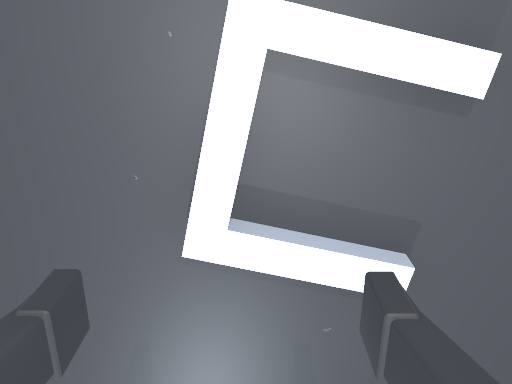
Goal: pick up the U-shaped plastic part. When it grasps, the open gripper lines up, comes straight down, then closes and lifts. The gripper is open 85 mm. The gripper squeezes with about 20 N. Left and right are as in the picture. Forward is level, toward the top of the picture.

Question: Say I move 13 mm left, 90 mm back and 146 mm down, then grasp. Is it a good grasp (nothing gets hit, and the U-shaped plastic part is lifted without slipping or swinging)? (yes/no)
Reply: no

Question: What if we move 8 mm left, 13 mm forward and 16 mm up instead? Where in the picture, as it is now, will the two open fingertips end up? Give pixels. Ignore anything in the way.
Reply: [24, 294] and [348, 297]

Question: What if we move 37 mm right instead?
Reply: [207, 300] and [483, 302]
